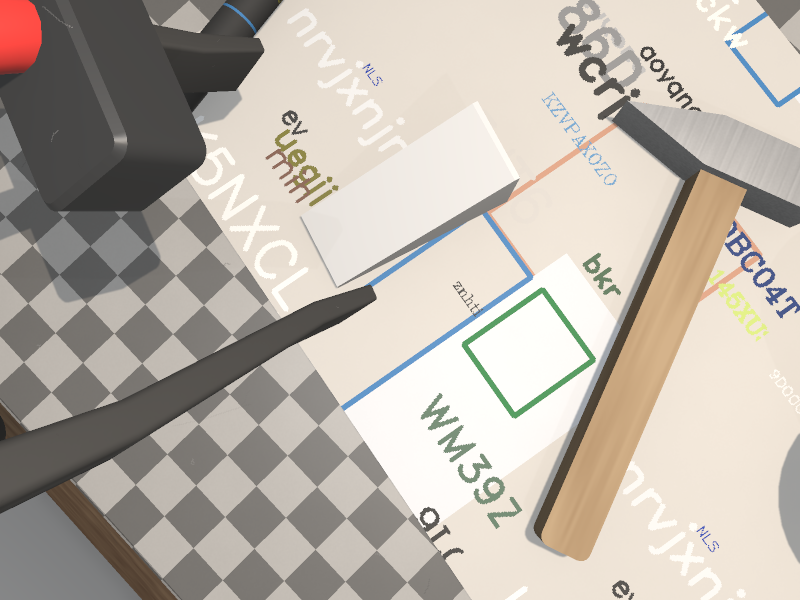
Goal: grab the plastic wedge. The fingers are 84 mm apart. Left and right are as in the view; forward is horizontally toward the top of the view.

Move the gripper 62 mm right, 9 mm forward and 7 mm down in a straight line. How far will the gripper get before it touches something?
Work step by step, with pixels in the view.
Path of the gripper's tip: (299, 182) to (484, 161)
Height above the table: 45 mm to 38 mm
Nothing is in the way.
Answer: All the way
